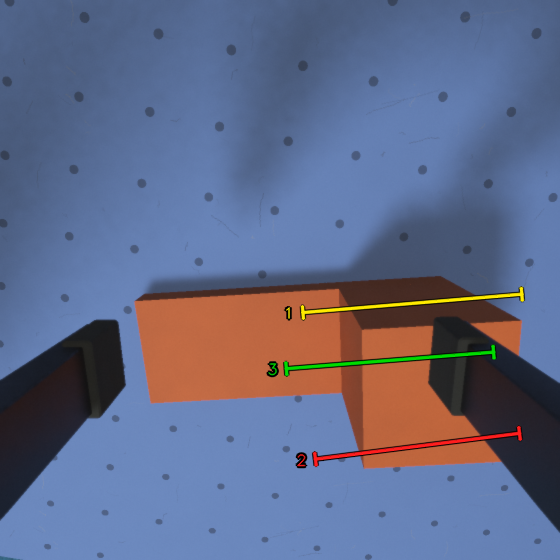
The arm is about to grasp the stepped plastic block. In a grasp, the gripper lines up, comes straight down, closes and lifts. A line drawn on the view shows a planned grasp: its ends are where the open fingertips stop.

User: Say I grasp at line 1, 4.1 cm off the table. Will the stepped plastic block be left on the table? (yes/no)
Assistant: no
